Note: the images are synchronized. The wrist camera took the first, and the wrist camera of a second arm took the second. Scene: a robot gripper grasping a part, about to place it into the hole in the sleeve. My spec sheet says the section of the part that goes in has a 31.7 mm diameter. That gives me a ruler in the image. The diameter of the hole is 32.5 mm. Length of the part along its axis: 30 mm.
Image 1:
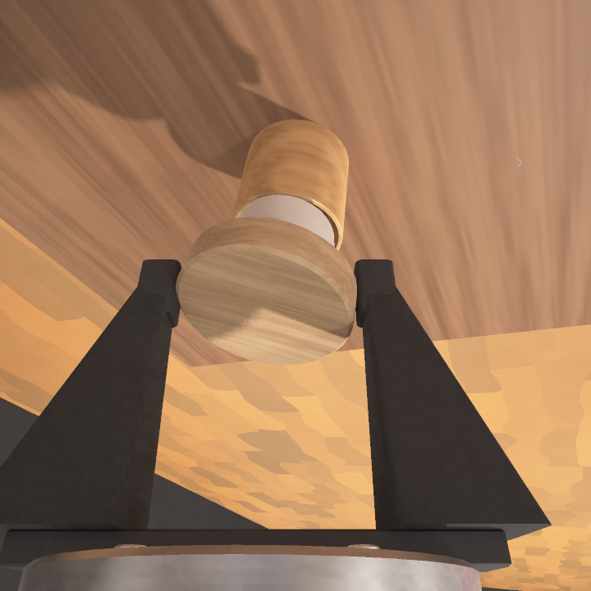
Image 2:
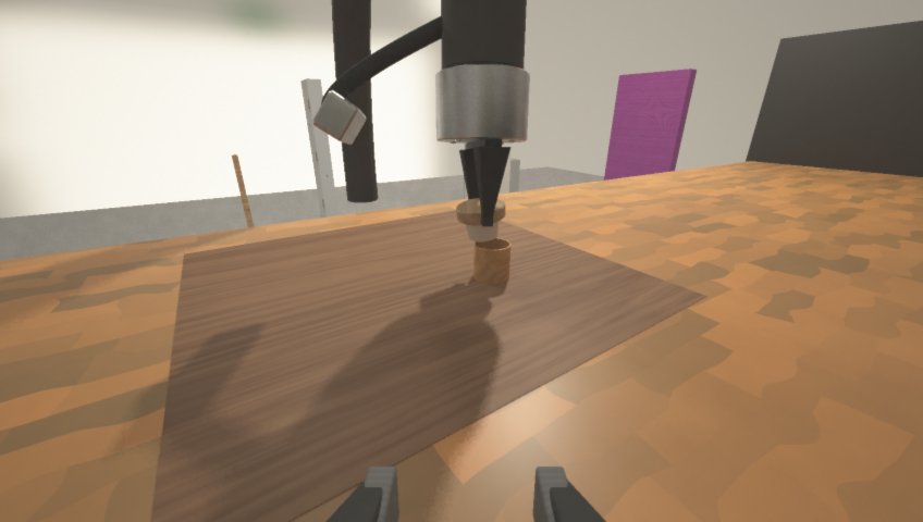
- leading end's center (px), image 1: [285, 234]
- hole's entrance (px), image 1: [286, 234]
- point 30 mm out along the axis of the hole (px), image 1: [272, 316]
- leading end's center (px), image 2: [483, 235]
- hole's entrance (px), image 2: [492, 243]
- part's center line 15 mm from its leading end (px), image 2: [481, 220]
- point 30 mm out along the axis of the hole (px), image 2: [493, 212]
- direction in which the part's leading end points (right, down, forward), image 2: [0.10, 0.89, 0.45]
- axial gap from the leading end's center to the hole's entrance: 8 mm
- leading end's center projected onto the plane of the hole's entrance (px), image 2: [482, 243]
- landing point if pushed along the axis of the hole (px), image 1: [289, 214]
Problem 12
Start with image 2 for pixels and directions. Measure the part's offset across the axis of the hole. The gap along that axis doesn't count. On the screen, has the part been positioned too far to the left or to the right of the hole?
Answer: It has been positioned too far to the left.
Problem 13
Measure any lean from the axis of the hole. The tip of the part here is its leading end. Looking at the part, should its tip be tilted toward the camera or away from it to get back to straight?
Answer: toward
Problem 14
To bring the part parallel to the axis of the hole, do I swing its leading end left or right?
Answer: left
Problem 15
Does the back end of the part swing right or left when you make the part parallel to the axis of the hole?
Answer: right
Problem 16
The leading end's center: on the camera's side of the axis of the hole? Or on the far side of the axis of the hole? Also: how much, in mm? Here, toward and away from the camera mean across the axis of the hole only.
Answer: 1 mm to the camera's side
